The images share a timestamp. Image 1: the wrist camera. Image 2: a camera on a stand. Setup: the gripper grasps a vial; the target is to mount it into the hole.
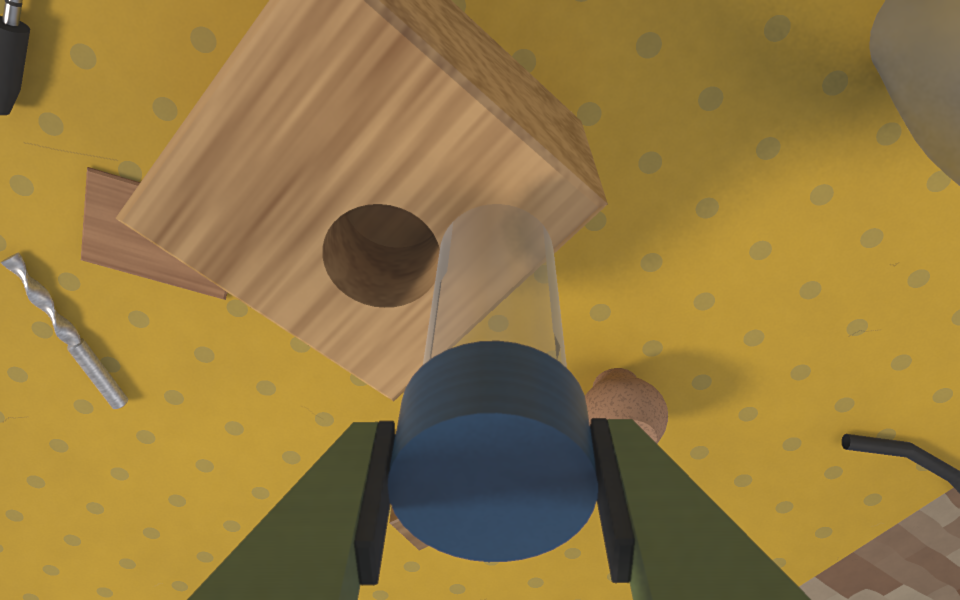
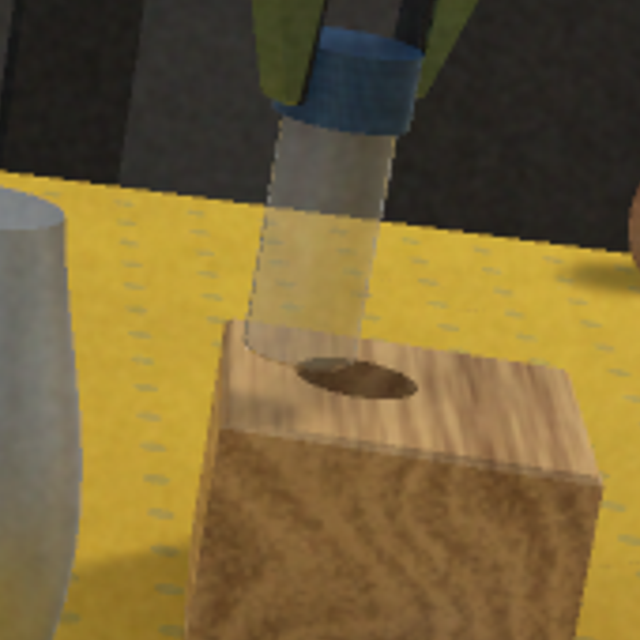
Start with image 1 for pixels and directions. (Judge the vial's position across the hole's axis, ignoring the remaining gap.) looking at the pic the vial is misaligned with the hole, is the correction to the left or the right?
to the left
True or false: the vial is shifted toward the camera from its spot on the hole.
True
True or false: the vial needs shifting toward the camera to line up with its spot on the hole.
False
